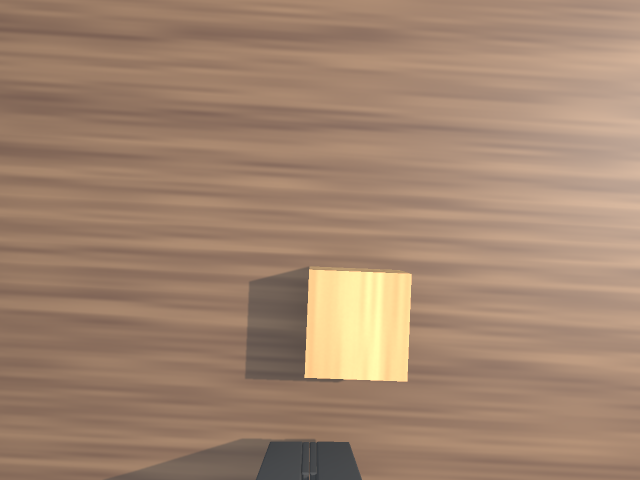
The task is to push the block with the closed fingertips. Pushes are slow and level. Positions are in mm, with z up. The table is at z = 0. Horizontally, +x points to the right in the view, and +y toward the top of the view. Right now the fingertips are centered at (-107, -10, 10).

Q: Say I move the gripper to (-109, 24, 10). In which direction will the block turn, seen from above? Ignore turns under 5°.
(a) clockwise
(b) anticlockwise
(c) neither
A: a

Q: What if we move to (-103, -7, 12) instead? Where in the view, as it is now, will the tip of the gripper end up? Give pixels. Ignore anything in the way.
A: (325, 453)
